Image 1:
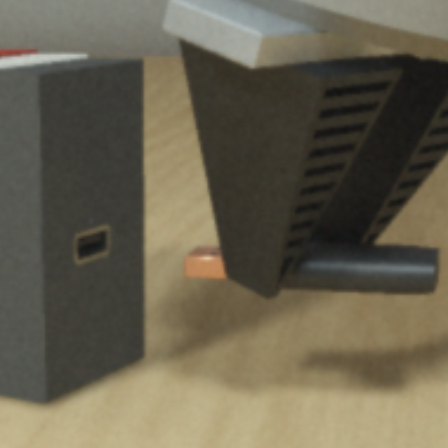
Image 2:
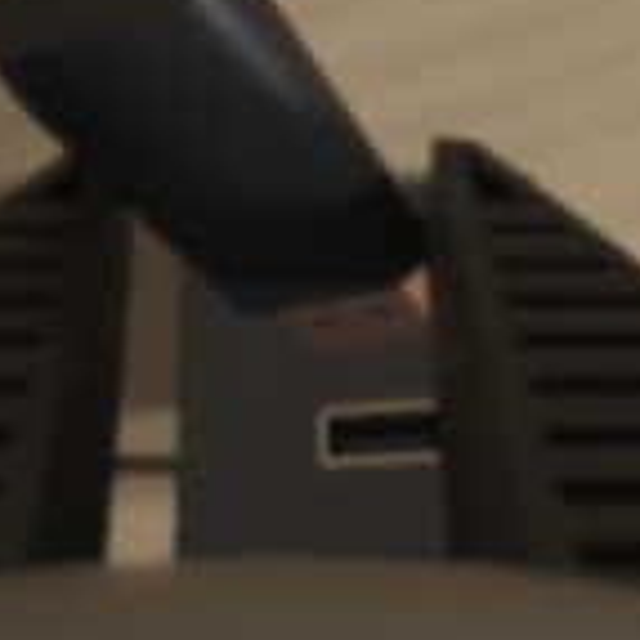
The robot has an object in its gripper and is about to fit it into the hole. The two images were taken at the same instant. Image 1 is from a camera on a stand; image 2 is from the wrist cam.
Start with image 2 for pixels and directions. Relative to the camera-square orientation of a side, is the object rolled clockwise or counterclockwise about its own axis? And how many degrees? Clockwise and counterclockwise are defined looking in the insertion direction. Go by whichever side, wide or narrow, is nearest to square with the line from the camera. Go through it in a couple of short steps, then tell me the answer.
Across its leading end, its midline runs from (314, 332) to (437, 308)
Square to the camera, that would run from (325, 363) to (424, 277)
So it's rolled about 34° clockwise
Answer: clockwise, 34°

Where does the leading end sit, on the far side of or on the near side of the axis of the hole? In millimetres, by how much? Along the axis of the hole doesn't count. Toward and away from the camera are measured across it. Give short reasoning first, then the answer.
Image 2: leading end at (375, 320), hole at (383, 433)
Image 1: leading end at (190, 260), hole at (92, 244)
Let g be the gap along the axis, d the offset away from image 2's camera, and s the offset to the right in image 2
s ≈ 1.2 mm
In image 2 it looks 10.1 mm out along the axis: 0.37 g + 0.93 d - 0.01 s = 10.1
In image 1 it looks 21.0 mm out along the axis: 0.85 g + 0.18 d - 0.5 s = 21.0
Solving: g = 25.2 mm, d = 0.8 mm
Answer: far side, 0.8 mm

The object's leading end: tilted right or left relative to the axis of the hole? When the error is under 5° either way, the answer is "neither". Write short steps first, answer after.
Leading end at (375, 320)
30 mm back along its center line: (233, 156)
If it were straight, that would be at (342, 134)
The difference has a component of 112.1 px left
At about 13.78 px/mm, that's 112.1 / 13.78 = 8.1 mm
Its back end leans asin(8.1 / 30) = 16° that way, so its leading end points right
Answer: right
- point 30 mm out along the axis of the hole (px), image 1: (212, 258)
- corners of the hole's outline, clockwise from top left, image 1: (76, 238), (107, 229), (107, 250), (77, 260)
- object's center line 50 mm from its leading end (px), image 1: (436, 270)
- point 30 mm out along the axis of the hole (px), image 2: (359, 307)
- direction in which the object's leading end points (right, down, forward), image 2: [0.41, 0.46, 0.79]
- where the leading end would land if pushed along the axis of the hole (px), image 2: (393, 424)
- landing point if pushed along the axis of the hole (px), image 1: (89, 249)
